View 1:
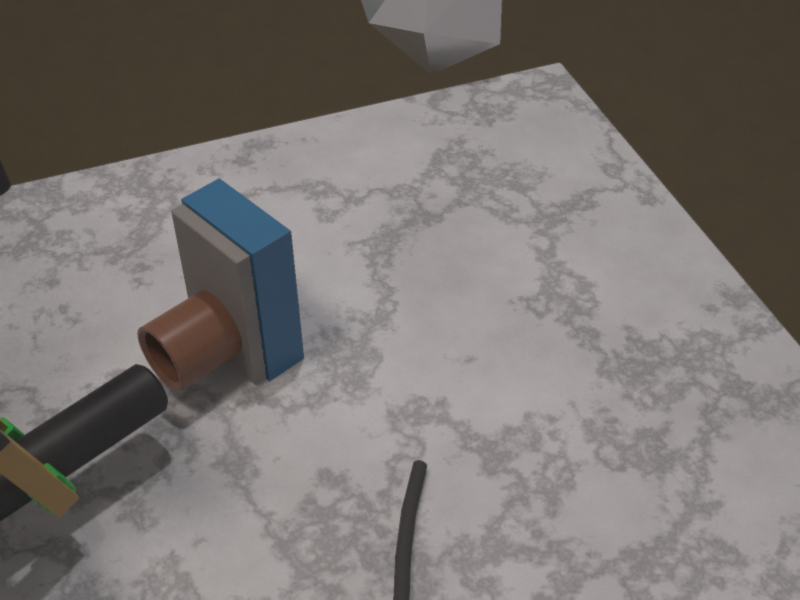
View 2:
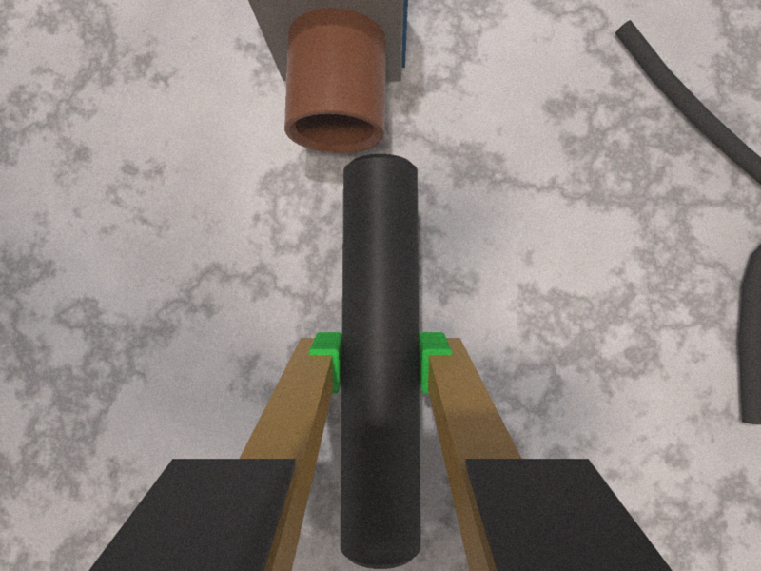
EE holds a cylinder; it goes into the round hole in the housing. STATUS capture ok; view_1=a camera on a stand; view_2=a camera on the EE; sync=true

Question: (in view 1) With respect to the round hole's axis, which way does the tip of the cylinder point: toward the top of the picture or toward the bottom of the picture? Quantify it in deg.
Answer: up, 1°
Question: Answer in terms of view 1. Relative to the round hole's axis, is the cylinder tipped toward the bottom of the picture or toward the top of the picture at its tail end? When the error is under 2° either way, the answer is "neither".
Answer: neither
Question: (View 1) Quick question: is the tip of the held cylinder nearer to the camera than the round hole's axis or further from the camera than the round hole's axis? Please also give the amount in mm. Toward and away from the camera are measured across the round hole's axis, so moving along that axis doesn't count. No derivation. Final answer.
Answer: nearer, 15 mm
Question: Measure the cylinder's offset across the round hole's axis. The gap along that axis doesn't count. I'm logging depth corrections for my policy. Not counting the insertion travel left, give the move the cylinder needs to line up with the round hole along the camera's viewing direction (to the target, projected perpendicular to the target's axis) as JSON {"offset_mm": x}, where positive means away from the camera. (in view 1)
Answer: {"offset_mm": 15}
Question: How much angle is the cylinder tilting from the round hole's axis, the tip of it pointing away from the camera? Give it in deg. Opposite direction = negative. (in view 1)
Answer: 1
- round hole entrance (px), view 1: (159, 359)
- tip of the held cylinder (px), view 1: (153, 385)
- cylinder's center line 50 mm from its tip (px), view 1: (57, 448)
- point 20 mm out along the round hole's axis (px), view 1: (122, 382)
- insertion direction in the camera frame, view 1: [0.72, -0.49, 0.49]
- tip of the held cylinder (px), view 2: (380, 165)
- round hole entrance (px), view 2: (334, 134)
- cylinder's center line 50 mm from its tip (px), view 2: (380, 317)
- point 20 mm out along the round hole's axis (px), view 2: (333, 190)
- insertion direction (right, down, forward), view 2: [0.02, -0.99, 0.11]
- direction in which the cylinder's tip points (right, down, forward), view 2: [0.00, -0.99, 0.11]
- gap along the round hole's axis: 13 mm
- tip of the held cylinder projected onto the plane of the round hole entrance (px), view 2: (381, 127)
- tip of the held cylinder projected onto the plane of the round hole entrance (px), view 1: (178, 369)
